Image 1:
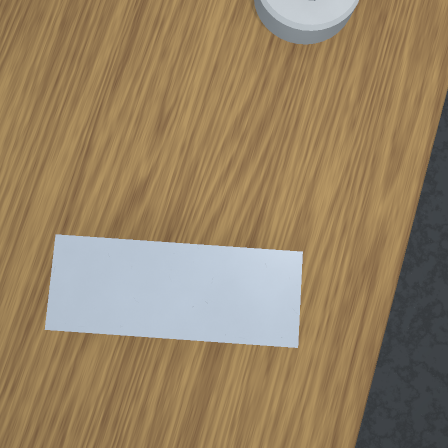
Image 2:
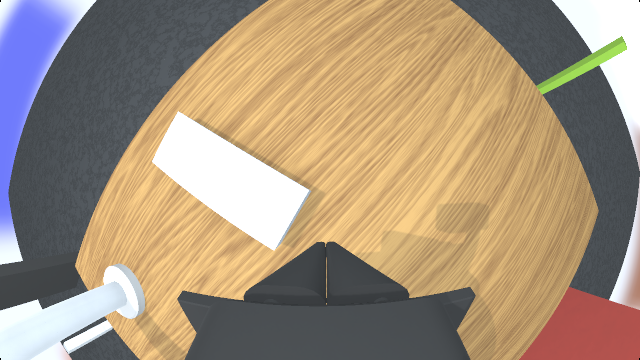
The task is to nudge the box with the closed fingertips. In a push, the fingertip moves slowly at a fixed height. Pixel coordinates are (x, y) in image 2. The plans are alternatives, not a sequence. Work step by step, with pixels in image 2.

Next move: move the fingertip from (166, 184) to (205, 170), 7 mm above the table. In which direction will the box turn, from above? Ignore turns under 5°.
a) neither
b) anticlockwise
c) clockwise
Center of mass: (223, 175)
Looking along the push, its line passes 15 mm left of the center of mass.
Pushing on the left turns it clockwise.
Answer: c

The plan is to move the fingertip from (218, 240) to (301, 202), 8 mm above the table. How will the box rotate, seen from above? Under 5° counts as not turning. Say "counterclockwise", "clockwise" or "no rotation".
Center of mass: (223, 175)
Looking along the push, its line passes 62 mm right of the center of mass.
Pushing on the right turns it counterclockwise.
Answer: counterclockwise

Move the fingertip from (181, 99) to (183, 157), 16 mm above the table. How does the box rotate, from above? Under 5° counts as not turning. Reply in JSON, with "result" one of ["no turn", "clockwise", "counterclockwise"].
Center of mass: (223, 175)
Looking along the push, its line passes 53 mm right of the center of mass.
Pushing on the right turns it counterclockwise.
Answer: {"result": "counterclockwise"}

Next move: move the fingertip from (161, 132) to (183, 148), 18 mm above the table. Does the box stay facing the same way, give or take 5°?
Center of mass: (223, 175)
The line of the push goes through the center of mass.
That leaves almost no lever to turn it.
Answer: Yes
